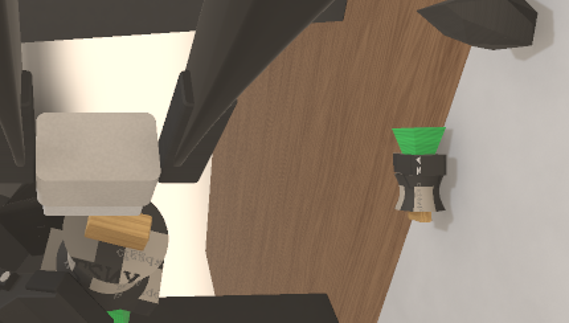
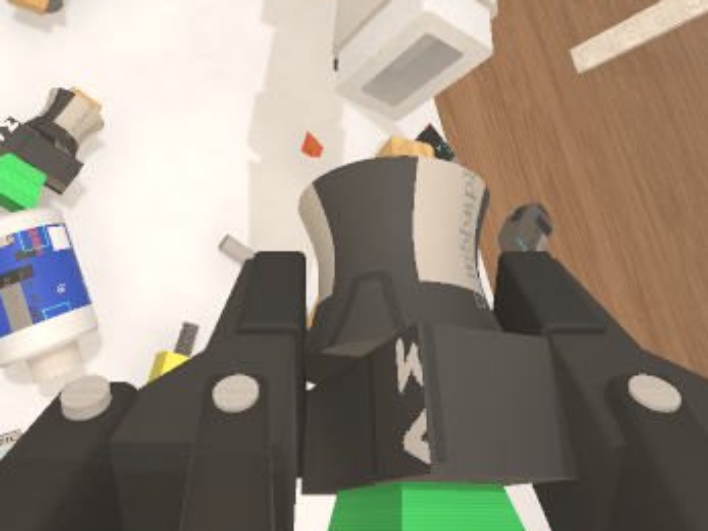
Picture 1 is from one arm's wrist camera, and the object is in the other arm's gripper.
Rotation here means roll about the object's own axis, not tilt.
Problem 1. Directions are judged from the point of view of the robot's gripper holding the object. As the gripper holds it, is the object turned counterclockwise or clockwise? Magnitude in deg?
Clockwise, 20.2 degrees
